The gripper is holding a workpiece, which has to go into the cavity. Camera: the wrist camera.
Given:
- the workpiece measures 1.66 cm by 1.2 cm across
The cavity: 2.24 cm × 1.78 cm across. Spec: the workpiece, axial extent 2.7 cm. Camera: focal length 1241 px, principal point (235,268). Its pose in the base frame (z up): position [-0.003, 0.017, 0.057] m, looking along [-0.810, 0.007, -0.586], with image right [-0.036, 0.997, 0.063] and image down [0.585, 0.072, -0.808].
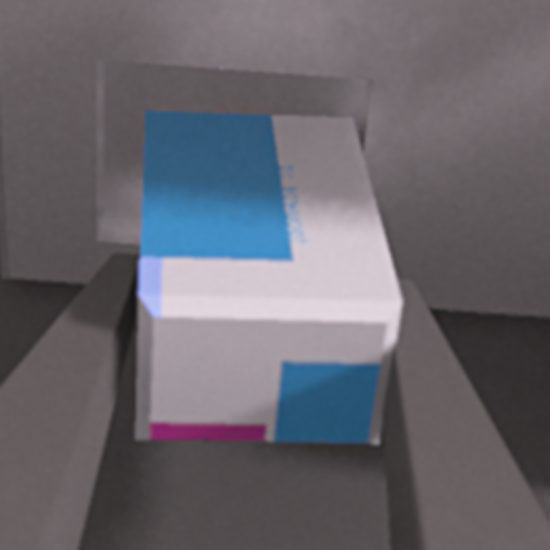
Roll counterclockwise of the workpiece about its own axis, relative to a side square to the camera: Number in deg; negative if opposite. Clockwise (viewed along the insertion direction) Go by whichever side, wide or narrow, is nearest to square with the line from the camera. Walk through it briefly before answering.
Across its leading end, its midline runs from (155,171) to (331,176)
Square to the camera, that would run from (156,183) to (332,164)
So it's rolled about 9° clockwise
So: -9
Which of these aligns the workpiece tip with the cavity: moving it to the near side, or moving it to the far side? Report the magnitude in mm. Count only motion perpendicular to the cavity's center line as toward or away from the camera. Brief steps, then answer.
Leading end at (244,174), cavity at (228,164)
Gap along the axis ≈ 2.3 mm
Pushed straight in, it lands at (244,159)
Its miss has a component of 6.0 px to the near side
Scale that way ≈ 10.17 px/mm
Offset = 6.0 / 10.17 = 0.6 mm
So: 0.6 mm to the far side
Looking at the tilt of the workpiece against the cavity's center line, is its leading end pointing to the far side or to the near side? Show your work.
Leading end at (244,174)
20 mm back along its center line: (258,315)
If it were straight, that would be at (235,323)
The difference has a component of 8.8 px to the near side
At about 11.28 px/mm, that's 8.8 / 11.28 = 0.8 mm
Its tail end leans asin(0.8 / 20) = 2° that way, so its leading end points to the far side
So: far side
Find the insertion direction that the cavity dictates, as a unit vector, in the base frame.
[-1.00, 0.00, 0.00]
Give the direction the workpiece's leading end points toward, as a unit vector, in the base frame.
[-1.00, -0.08, -0.04]
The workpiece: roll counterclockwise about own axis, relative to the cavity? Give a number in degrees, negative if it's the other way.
0
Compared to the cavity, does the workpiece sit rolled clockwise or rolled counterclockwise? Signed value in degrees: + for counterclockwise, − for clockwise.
0
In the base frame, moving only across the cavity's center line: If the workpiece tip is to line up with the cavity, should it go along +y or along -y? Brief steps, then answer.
Move right ≈ -1.4 mm, along [0.00, 1.00, 0.00]
Move to the far side ≈ 0.6 mm, along [0.00, 0.00, -1.00]
y: -1.4 × 1.0 + 0.6 × 0.0 = -1.4 mm
So: -y
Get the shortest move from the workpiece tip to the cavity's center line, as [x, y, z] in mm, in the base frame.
[0.0, -1.4, -0.6]
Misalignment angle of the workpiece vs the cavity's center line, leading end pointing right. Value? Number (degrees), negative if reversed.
-4
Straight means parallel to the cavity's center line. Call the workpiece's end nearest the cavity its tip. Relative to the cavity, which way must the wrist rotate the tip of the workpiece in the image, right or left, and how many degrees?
Right, 4 degrees
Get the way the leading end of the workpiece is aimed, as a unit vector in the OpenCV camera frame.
[-0.04, -0.56, 0.83]
